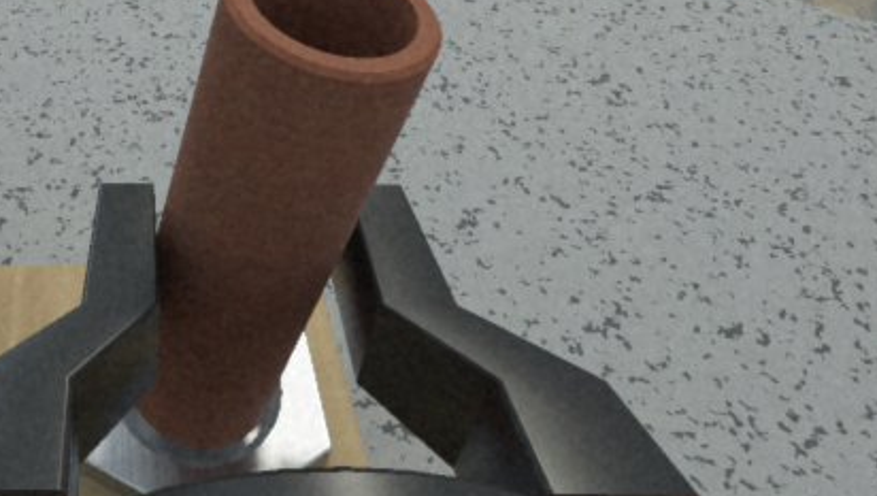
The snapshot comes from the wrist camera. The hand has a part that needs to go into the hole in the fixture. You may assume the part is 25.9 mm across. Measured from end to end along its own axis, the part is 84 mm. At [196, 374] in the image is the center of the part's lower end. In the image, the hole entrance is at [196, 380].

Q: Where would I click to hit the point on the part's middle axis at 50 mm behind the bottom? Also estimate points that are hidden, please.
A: [263, 190]
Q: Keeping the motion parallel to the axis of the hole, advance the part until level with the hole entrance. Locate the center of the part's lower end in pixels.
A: [196, 380]
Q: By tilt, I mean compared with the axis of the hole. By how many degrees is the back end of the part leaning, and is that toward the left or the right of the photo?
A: 8.1°, toward the right.
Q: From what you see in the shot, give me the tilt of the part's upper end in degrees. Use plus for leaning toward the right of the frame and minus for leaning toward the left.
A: 8.1°
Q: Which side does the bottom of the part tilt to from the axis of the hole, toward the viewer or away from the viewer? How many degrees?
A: away, 0.2°
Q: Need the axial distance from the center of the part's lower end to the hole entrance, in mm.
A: 2.0 mm
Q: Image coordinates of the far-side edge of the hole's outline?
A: [202, 315]
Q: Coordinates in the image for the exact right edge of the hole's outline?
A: [271, 391]
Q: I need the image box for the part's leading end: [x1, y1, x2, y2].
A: [124, 308, 268, 448]
